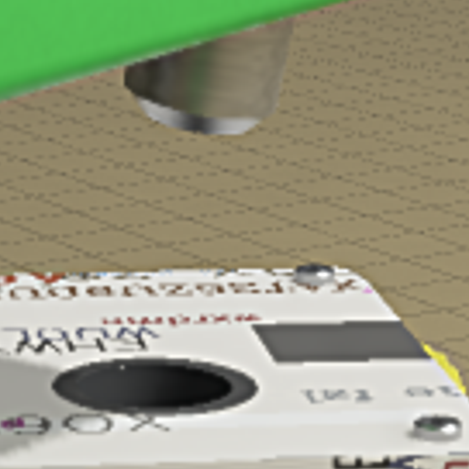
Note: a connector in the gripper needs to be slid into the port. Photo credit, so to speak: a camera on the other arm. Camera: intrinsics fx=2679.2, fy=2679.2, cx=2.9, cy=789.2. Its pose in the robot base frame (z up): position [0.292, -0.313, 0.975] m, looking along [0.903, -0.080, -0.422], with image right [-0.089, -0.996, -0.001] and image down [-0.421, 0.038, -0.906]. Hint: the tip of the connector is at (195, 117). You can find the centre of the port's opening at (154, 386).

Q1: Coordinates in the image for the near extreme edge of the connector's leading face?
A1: (194, 132)
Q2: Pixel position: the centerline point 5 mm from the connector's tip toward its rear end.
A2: (206, 62)
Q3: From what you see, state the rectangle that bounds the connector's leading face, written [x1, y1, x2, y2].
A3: [142, 100, 248, 135]
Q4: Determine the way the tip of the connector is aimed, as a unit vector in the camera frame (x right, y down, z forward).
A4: [-0.16, 0.86, 0.49]
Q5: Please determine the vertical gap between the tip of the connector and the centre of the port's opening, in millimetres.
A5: 25.6 mm
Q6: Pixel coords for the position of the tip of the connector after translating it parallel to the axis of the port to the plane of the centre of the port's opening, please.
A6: (187, 392)
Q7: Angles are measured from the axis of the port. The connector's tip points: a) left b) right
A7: a
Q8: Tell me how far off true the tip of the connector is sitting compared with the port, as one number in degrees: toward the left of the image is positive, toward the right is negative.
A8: 9°
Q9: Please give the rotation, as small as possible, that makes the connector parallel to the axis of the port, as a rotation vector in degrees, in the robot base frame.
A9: [-9, 6, 0]
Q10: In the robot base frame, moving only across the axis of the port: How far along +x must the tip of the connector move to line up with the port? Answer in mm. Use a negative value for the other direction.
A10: 2.4
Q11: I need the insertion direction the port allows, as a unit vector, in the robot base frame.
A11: [0.00, 0.00, -1.00]
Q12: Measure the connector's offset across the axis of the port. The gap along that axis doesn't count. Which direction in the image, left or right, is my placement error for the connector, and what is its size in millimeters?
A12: Right, 3.1 mm
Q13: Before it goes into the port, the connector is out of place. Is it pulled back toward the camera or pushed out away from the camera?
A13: Pulled back
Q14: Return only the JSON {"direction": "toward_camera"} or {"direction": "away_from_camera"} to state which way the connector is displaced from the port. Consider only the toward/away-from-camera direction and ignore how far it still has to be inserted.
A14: {"direction": "toward_camera"}
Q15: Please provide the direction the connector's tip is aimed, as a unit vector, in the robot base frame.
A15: [0.10, 0.15, -0.98]
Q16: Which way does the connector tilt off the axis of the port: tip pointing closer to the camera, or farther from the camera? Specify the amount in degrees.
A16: Farther, 4 degrees
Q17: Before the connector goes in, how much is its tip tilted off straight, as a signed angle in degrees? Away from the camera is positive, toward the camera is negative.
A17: +4°
